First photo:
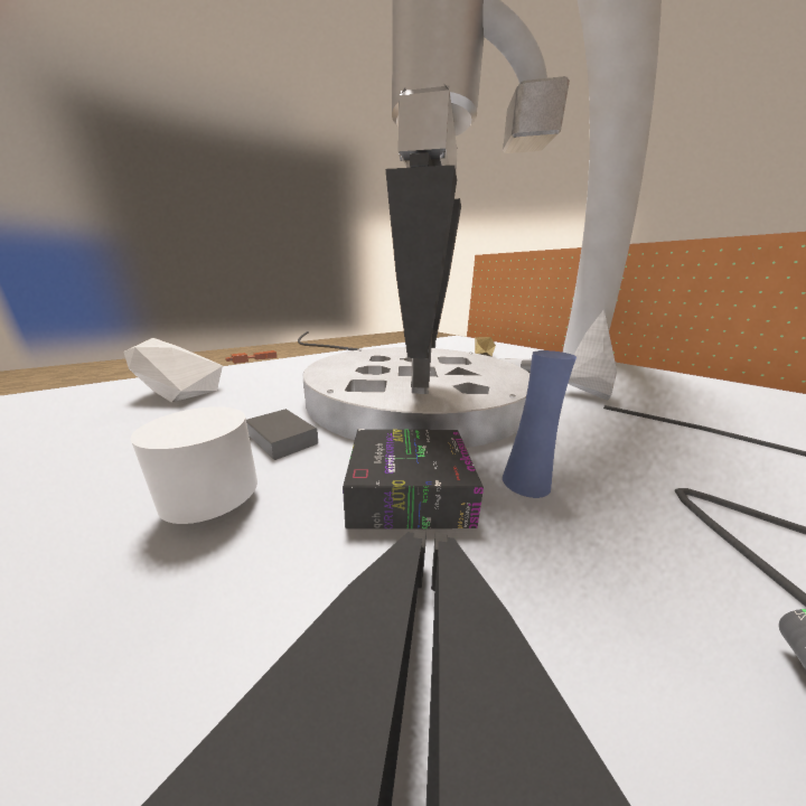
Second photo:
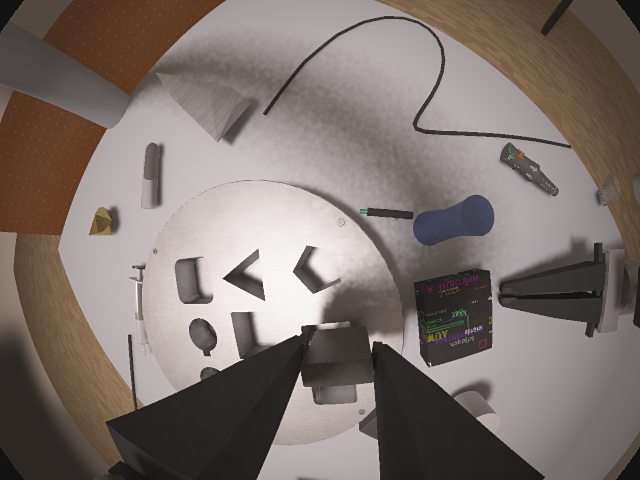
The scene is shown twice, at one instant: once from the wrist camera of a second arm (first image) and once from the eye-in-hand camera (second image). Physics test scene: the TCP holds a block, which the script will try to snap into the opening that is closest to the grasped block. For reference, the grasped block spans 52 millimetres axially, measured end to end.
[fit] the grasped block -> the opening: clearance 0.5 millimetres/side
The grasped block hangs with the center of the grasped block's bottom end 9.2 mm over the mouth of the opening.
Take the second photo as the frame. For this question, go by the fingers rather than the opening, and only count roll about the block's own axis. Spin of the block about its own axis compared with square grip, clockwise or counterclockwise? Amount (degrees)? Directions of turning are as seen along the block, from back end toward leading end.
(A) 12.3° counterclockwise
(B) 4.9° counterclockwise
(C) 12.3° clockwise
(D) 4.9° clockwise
A
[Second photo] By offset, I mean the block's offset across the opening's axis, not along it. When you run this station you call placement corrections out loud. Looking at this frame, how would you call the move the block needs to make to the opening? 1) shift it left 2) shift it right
1
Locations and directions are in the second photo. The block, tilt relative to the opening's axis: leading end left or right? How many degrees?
right, 0.2°
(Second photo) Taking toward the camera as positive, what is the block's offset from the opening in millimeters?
2.9 mm
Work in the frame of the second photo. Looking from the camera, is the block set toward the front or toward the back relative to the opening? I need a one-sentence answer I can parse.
It is set toward the front.
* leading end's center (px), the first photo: [419, 381]
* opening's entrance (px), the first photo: [419, 386]
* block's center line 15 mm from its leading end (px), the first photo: [420, 364]
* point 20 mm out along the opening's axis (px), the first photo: [420, 365]
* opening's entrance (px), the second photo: [326, 333]
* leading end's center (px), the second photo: [341, 337]
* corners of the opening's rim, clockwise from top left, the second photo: [300, 325], [350, 321], [352, 340], [303, 344]
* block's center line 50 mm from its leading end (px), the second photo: [337, 372]
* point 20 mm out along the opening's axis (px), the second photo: [323, 343]
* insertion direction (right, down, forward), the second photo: [0.13, 0.04, 0.99]
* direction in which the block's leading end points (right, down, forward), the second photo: [0.13, 0.03, 0.99]
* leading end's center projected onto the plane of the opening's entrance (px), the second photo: [342, 332]
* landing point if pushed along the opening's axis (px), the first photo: [419, 391]
